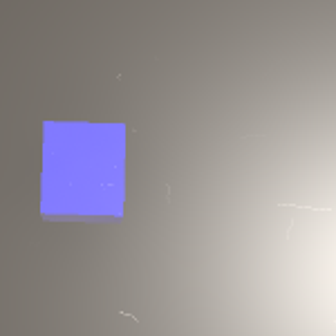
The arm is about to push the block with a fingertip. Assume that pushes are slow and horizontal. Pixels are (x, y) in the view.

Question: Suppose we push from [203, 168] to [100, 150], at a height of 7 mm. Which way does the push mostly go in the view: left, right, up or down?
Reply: left

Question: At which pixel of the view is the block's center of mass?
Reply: [83, 173]

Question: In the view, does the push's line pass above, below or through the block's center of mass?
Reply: Above it

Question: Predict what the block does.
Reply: It slides, and turns counterclockwise by about 25° (seen from above).
